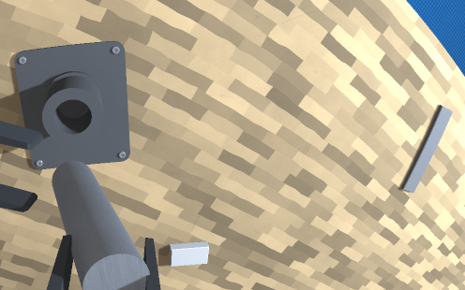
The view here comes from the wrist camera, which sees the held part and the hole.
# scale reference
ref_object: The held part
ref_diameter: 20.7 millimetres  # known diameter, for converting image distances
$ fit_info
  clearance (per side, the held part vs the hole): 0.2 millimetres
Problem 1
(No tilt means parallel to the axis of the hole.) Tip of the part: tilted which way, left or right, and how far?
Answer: 9° to the left
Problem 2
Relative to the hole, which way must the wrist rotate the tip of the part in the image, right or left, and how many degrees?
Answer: Right, 9 degrees
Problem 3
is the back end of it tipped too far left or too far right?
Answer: right
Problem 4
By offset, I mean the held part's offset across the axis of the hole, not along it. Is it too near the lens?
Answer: No
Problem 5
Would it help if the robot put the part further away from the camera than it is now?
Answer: No
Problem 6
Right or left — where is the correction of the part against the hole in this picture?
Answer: Left
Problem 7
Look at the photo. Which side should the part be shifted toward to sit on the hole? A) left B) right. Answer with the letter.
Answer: A
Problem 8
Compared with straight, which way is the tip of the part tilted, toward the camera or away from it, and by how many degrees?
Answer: Away from the camera, 10°
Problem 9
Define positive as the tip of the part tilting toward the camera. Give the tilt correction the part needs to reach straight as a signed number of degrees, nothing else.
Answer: 10
